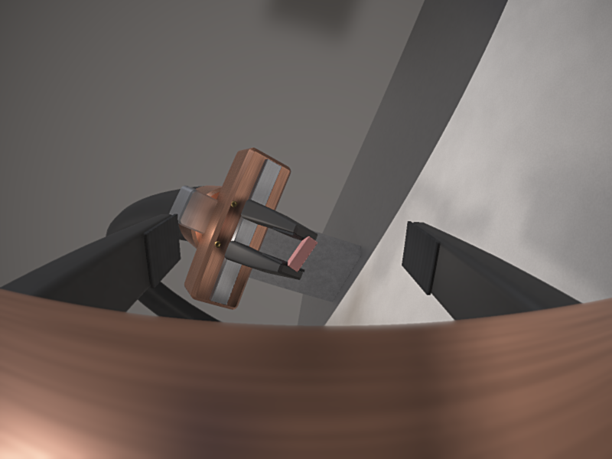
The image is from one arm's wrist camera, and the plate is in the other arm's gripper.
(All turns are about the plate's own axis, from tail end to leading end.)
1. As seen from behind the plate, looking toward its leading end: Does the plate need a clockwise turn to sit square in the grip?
yes

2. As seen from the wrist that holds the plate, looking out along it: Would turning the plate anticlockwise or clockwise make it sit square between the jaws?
clockwise

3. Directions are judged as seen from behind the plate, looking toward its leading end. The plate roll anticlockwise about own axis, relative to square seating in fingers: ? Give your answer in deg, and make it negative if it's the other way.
13

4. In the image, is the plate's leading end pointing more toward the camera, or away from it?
toward

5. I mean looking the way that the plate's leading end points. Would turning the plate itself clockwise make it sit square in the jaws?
yes
